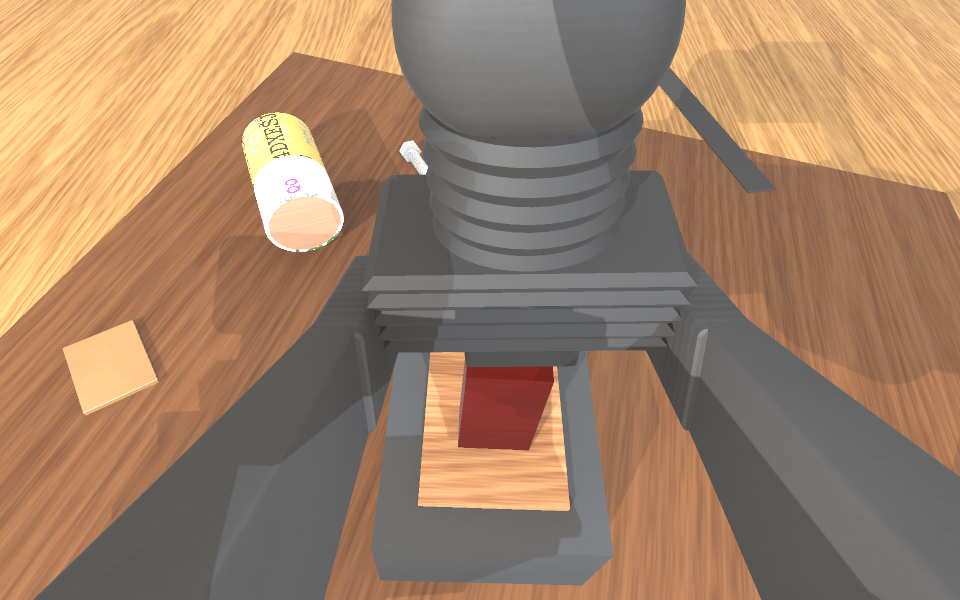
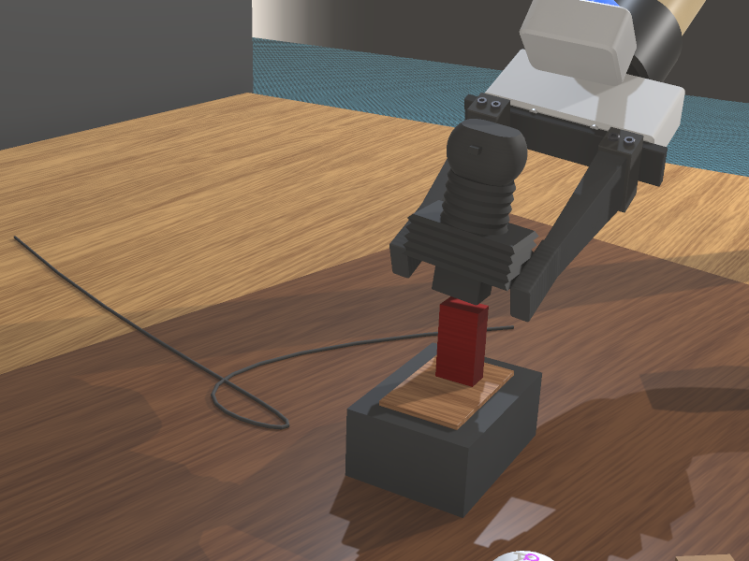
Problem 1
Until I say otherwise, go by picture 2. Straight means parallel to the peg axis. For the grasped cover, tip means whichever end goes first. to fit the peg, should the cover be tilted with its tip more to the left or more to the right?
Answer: right
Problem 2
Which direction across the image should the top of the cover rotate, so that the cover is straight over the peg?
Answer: Left
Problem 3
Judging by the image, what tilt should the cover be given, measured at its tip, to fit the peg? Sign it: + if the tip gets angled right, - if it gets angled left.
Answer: 6°
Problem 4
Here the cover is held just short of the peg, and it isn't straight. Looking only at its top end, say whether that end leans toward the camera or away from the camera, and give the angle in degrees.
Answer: Toward the camera, 3°
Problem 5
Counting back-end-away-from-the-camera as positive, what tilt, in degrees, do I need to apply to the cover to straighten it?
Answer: 3 degrees
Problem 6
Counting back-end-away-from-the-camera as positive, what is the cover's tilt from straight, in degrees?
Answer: -3 degrees
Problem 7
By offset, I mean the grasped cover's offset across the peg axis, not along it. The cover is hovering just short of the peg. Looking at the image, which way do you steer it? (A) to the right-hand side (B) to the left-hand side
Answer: A
